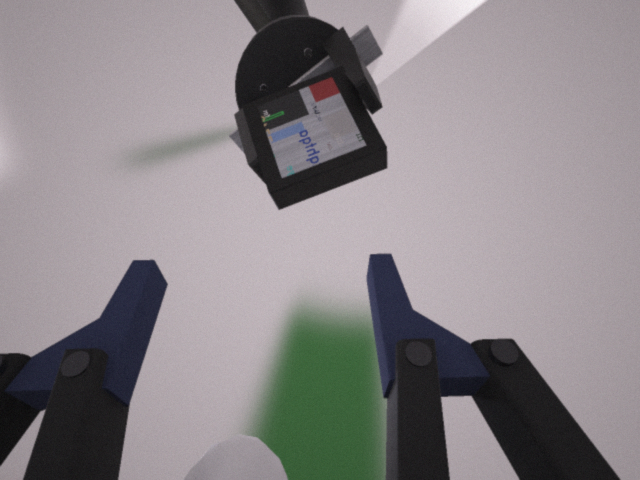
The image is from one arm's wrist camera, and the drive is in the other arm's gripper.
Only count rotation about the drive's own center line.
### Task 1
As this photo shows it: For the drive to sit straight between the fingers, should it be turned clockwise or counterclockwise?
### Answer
counterclockwise
